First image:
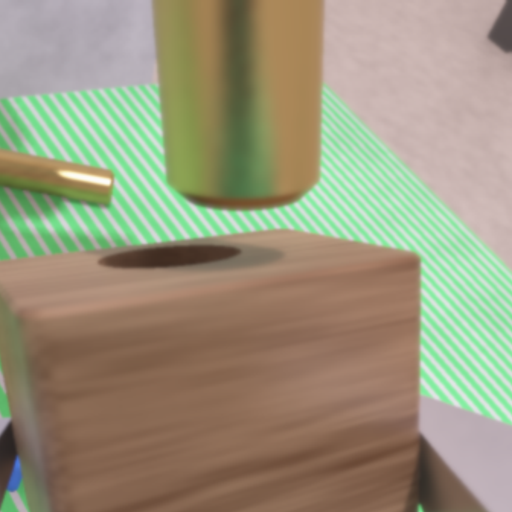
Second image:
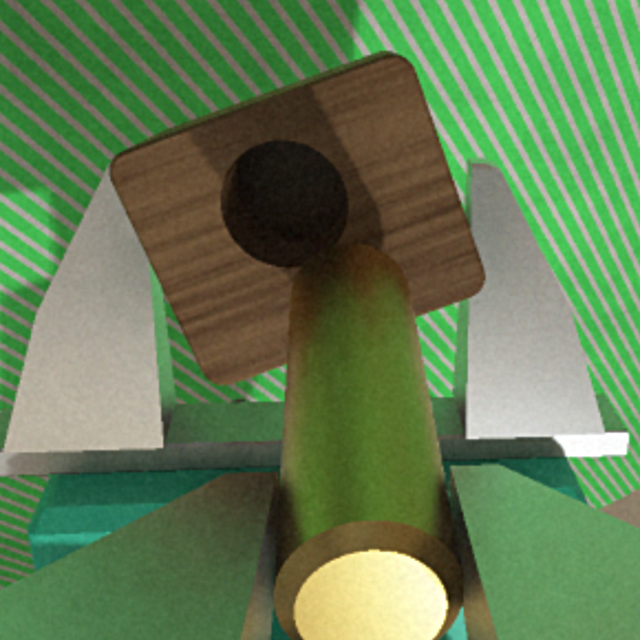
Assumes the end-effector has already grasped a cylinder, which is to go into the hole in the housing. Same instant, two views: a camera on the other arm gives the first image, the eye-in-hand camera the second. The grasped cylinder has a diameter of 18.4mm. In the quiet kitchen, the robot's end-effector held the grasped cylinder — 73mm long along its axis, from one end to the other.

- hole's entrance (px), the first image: (170,255)
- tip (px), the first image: (244,194)
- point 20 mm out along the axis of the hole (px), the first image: (154,103)
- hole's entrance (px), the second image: (285,205)
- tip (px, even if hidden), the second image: (350,294)
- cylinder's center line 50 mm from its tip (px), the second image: (362,475)
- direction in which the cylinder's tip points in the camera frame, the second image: [-0.14, -0.52, 0.84]
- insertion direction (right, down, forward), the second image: [-0.12, -0.35, 0.93]
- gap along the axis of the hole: 8.6 mm
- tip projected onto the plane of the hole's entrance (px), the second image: (350,281)
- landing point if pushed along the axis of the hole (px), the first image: (249,265)
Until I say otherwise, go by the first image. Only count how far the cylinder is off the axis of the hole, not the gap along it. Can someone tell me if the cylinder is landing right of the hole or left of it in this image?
It's landing right of it.
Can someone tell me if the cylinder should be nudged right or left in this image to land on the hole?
It should be nudged left.
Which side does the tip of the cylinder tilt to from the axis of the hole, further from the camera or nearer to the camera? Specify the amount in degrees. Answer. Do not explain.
further, 11°
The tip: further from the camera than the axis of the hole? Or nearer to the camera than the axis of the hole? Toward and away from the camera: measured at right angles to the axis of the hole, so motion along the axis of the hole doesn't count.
nearer
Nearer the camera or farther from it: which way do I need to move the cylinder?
Farther from it.
